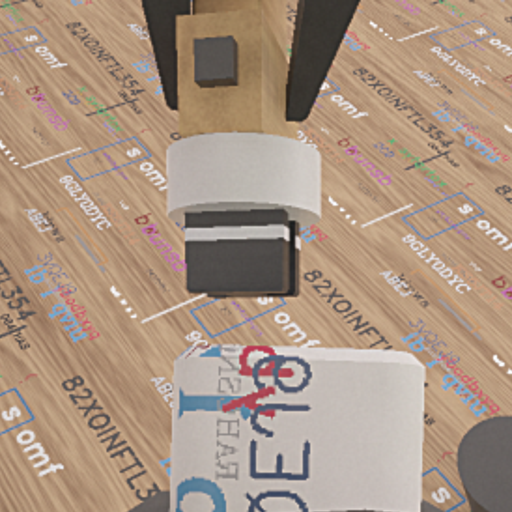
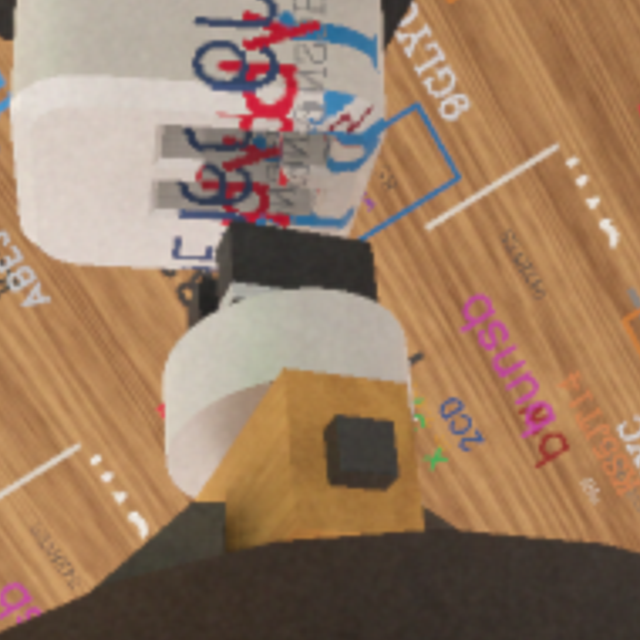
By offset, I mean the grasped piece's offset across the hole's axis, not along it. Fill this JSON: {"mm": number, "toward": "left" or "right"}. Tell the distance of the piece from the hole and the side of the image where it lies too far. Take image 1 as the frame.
{"mm": 4, "toward": "left"}

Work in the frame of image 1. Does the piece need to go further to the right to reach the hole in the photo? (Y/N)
Y

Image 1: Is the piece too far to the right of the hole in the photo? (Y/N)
N

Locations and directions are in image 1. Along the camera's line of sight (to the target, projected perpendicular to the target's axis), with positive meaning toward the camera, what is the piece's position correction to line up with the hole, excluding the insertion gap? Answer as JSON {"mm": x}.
{"mm": 1}

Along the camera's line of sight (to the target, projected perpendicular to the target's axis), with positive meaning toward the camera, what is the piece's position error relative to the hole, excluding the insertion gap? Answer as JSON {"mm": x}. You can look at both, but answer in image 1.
{"mm": -1}

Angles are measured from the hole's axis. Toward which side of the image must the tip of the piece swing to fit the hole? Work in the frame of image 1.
Left

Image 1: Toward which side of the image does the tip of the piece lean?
Right

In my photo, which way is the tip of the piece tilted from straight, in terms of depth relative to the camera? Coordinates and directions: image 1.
Away from the camera
